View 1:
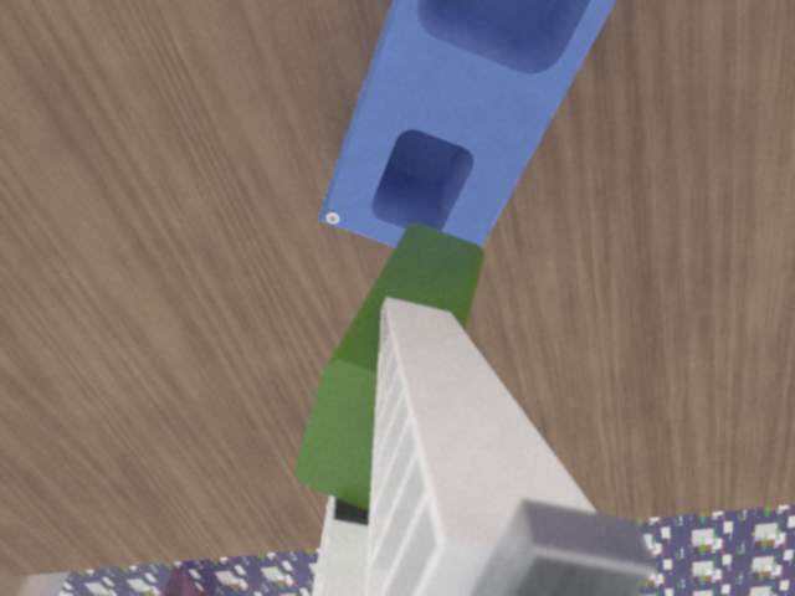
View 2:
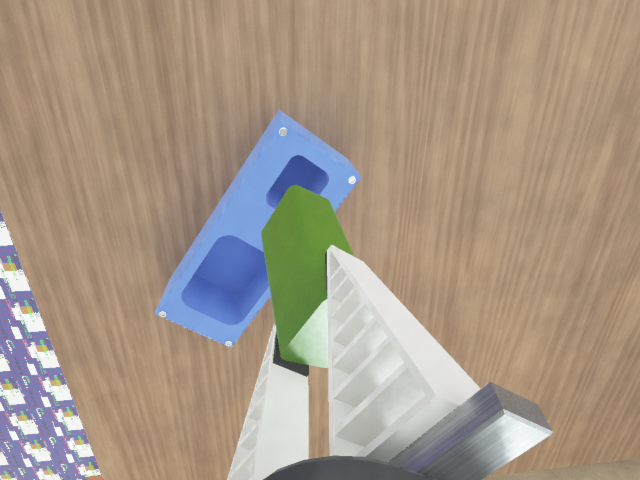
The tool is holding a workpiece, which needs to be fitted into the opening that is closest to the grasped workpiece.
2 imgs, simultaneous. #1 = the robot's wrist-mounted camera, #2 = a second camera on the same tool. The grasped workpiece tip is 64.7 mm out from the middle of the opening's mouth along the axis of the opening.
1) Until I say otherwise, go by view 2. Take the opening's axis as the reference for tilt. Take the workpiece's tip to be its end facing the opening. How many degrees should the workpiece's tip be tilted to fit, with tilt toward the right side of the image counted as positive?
4°

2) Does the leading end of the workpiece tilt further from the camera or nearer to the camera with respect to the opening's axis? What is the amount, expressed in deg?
nearer, 13°

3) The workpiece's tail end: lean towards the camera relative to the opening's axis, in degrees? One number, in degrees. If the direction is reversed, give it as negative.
-13

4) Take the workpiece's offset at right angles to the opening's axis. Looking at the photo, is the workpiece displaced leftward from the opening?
Yes

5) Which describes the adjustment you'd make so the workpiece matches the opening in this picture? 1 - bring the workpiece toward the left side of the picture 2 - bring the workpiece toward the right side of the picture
2

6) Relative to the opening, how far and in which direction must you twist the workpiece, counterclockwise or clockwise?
Twist it 5° clockwise.

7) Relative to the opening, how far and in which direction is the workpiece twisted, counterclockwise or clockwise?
It's twisted 5° counterclockwise.

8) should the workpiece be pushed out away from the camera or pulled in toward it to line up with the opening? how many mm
pushed out away from the camera, 4 mm

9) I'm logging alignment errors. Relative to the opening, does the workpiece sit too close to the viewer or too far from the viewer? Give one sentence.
It sits too close to the viewer.
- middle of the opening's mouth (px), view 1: [420, 185]
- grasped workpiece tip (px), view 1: [430, 284]
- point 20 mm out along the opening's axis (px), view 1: [418, 210]
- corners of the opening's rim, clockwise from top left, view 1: [402, 124], [479, 153], [437, 240], [366, 215]
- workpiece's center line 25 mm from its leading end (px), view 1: [415, 320]
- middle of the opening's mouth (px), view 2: [297, 188]
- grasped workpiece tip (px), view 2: [295, 219]
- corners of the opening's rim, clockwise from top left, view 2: [295, 151], [332, 176], [298, 223], [261, 200]
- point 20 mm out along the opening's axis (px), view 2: [299, 198]
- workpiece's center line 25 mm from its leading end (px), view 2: [303, 246]
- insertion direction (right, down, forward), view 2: [-0.12, -0.44, 0.89]
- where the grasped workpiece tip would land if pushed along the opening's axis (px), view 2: [289, 184]
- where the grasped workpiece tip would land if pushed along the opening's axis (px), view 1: [435, 189]

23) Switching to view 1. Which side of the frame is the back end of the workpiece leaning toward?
Left
